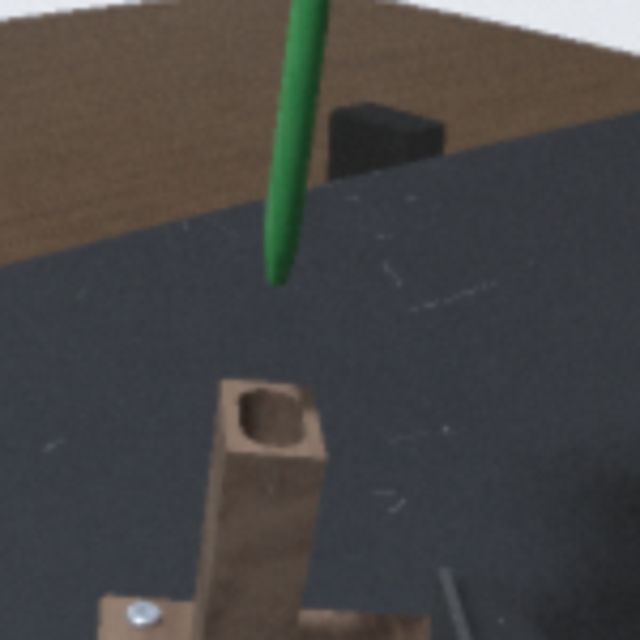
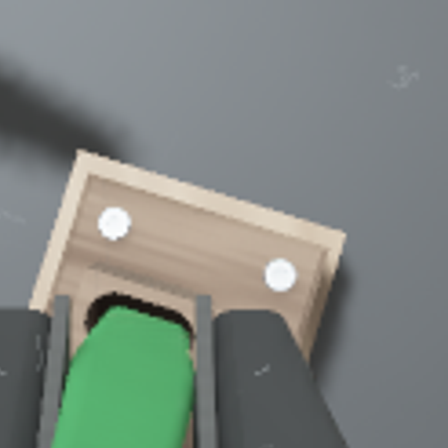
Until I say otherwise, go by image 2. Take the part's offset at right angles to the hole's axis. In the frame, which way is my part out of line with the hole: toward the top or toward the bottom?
top
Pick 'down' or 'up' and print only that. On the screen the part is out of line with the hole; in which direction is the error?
up
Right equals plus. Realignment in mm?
-1 mm
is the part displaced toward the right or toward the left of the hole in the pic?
toward the right
